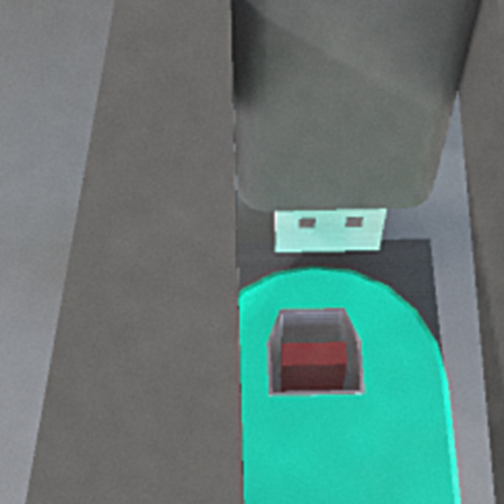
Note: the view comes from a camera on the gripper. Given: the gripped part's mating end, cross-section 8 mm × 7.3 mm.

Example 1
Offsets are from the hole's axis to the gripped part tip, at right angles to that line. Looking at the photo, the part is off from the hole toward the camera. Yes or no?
No

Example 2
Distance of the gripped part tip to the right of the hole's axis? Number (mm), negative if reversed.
-0.4

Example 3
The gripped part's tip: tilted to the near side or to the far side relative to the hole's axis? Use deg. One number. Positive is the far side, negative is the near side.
-1.4

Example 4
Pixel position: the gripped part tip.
[324, 208]

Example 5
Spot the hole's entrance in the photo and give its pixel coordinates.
[314, 351]

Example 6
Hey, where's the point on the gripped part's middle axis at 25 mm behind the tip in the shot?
[340, 48]

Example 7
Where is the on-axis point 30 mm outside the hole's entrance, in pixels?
[326, 238]

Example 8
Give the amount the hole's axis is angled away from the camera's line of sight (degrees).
17.1°

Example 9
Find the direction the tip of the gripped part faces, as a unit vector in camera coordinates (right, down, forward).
[0.03, 0.55, 0.84]

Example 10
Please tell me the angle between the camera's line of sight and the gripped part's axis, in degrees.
24.2°

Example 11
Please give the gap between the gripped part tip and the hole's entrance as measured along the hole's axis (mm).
31.8 mm

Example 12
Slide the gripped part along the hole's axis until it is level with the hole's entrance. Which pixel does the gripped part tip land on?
[312, 333]

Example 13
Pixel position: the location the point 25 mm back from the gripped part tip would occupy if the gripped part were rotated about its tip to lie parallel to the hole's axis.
[339, 56]
